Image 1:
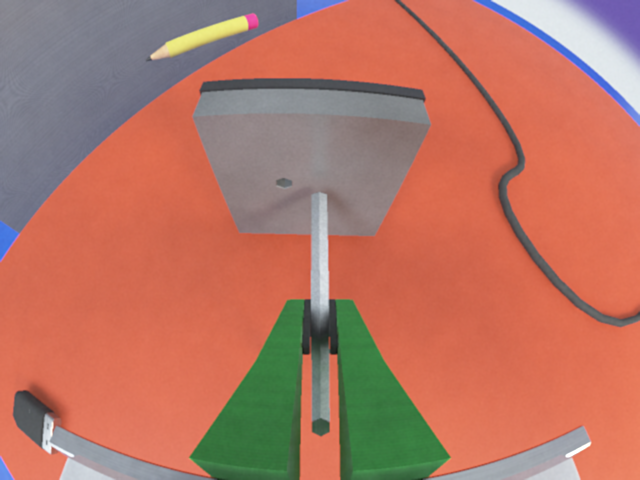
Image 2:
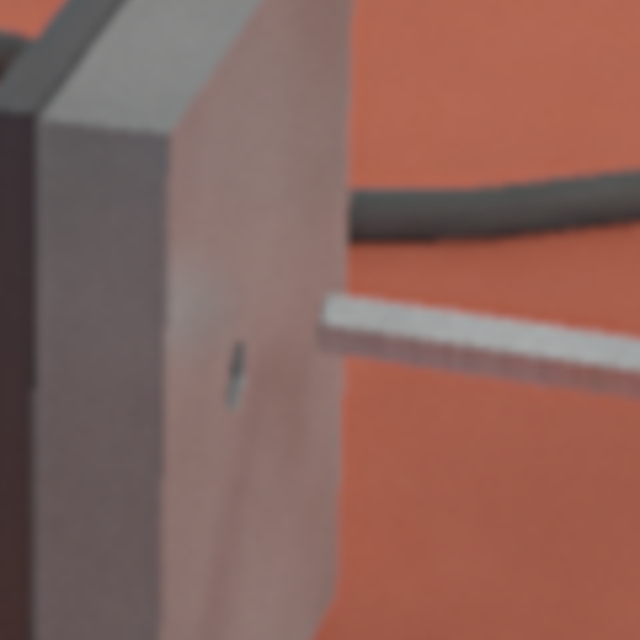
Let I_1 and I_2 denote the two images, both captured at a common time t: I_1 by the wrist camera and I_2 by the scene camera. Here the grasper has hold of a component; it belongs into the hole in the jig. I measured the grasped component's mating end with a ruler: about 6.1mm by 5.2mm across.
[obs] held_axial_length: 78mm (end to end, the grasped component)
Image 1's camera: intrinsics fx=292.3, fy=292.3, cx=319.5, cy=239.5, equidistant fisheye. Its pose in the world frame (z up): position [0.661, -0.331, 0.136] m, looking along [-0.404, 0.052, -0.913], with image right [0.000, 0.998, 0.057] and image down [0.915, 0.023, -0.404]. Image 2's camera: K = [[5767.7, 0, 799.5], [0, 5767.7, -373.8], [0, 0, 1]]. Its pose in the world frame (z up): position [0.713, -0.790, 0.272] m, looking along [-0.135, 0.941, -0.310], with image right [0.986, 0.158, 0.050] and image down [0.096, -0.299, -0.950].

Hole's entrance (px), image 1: x=284, y=183
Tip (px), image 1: x=319, y=195
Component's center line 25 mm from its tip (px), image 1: x=319, y=264
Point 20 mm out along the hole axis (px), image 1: x=280, y=234
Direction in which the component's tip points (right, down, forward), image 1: [-0.01, -0.93, 0.37]
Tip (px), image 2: x=323, y=323
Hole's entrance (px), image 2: x=236, y=376
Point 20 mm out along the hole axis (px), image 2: x=458, y=402
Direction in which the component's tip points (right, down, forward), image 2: [-0.98, -0.13, 0.12]
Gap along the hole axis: 4.8 mm
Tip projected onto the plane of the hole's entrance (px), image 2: x=271, y=317
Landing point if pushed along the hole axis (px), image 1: x=319, y=184

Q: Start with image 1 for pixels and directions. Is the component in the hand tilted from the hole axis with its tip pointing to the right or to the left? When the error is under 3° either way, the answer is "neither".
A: neither

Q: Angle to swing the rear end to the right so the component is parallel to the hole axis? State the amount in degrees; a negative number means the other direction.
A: -1

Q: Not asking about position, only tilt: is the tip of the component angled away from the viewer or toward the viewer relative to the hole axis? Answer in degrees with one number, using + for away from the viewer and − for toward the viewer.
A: -2

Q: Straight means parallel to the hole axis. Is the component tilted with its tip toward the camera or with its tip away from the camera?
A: It's tilted 2° with its tip toward the camera.

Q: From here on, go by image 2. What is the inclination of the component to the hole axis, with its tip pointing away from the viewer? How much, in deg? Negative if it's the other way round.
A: -1

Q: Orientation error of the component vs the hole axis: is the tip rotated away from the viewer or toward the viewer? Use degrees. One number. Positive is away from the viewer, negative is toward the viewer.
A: -1

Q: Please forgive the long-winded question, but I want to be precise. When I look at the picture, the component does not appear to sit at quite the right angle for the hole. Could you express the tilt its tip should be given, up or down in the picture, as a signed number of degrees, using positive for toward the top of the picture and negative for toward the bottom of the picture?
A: -2°

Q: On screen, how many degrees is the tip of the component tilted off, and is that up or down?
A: 2°, up
